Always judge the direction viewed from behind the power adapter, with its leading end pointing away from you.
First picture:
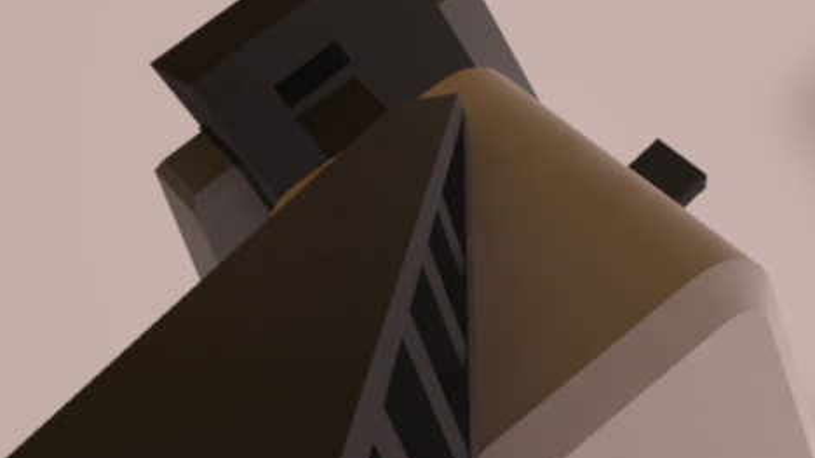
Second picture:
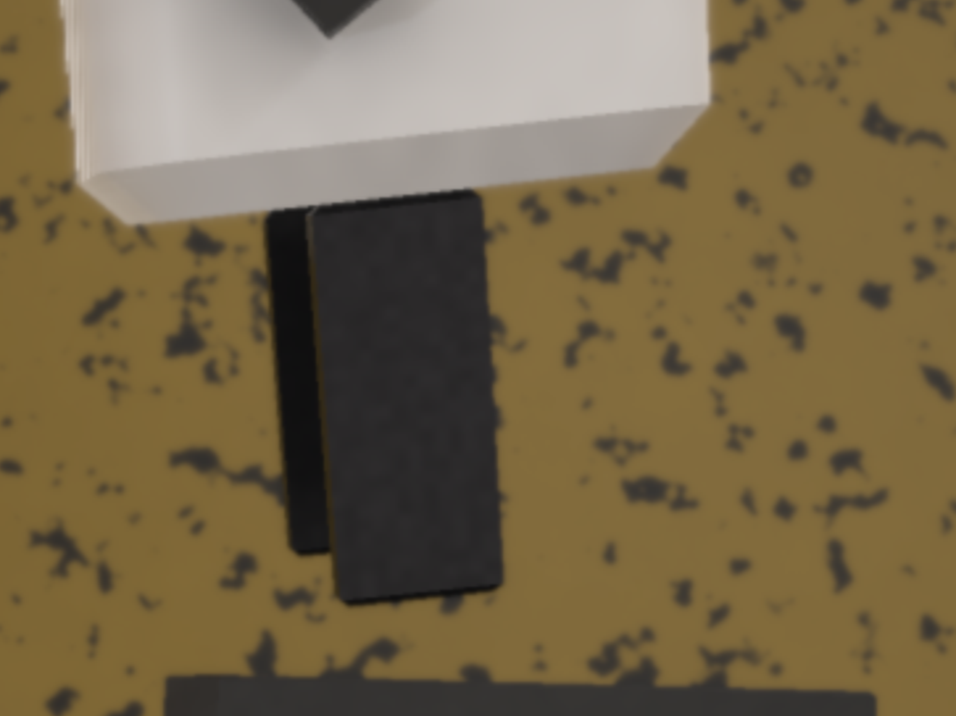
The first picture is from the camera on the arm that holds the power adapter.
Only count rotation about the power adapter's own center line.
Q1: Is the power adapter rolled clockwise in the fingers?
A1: No
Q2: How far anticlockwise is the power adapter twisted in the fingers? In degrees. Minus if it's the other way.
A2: 10
